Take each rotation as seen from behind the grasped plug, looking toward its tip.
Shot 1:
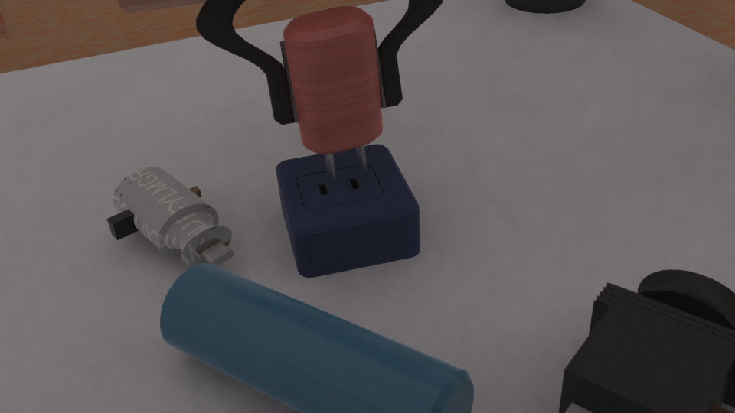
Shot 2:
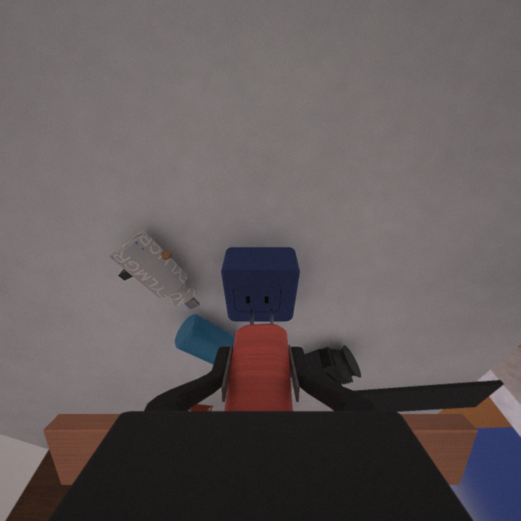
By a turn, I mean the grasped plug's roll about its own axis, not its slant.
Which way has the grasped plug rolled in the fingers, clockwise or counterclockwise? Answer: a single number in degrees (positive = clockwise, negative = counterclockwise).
-8
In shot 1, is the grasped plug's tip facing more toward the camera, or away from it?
away
